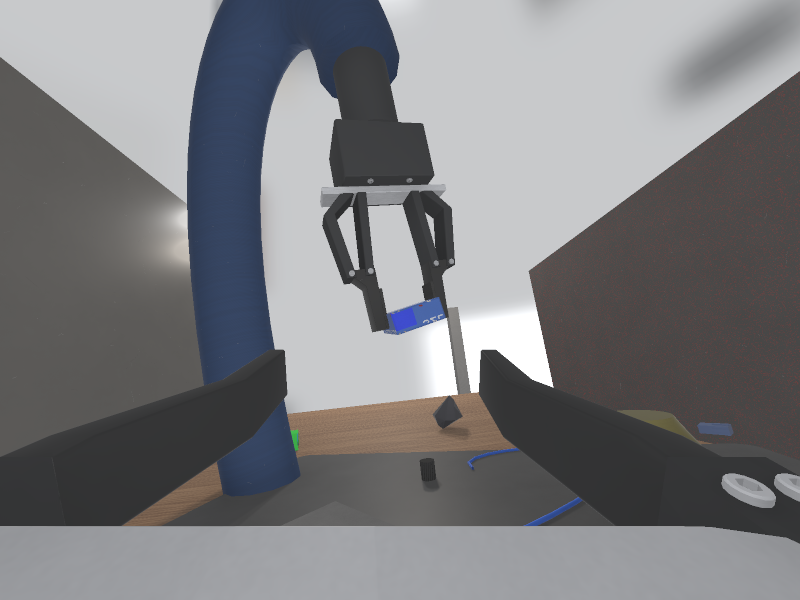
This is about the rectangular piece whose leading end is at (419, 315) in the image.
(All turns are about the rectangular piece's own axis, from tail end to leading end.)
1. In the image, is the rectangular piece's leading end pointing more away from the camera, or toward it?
toward

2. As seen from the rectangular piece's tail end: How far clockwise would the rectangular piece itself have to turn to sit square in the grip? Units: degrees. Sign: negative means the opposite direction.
-8
